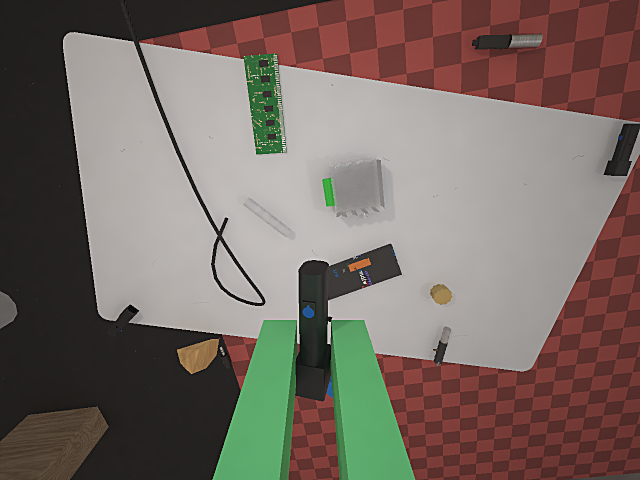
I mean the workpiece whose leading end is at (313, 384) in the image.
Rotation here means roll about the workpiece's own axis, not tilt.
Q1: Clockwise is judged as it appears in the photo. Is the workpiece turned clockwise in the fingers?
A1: yes
